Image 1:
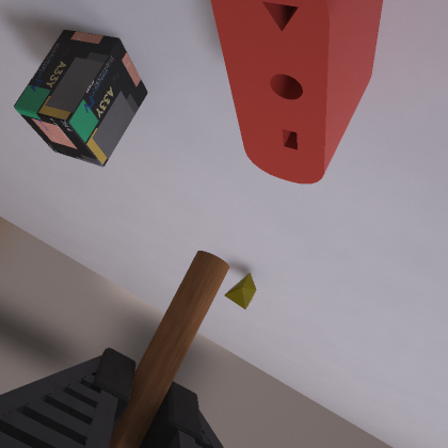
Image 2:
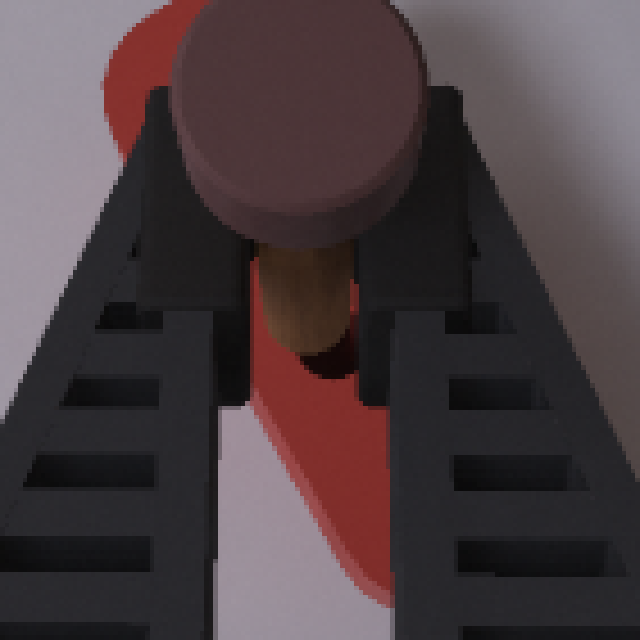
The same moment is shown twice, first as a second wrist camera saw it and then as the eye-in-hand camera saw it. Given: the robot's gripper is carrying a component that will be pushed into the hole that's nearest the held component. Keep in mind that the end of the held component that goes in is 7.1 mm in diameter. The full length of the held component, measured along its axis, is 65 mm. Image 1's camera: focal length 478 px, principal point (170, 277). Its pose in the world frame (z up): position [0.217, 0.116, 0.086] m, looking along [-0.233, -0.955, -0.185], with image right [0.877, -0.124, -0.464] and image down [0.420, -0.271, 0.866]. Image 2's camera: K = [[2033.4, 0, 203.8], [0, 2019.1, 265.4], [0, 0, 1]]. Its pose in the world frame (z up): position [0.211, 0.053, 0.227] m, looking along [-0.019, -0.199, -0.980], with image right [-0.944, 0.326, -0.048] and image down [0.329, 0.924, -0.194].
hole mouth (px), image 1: (286, 87)
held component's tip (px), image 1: (213, 259)
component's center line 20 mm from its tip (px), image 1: (167, 350)
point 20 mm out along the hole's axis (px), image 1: (247, 160)
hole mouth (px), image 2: (332, 342)
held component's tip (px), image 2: (307, 311)
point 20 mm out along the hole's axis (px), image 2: (335, 309)
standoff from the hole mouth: 44.1 mm
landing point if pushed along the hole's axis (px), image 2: (306, 383)
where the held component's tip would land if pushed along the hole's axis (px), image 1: (305, 83)
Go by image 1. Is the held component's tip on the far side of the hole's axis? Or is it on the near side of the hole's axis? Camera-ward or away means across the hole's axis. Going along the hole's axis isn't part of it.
near side
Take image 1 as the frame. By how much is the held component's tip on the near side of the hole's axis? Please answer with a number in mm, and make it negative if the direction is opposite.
+3.9
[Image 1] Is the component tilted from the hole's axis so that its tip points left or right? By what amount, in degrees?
0°
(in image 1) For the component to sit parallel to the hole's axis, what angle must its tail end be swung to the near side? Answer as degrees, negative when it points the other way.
+1
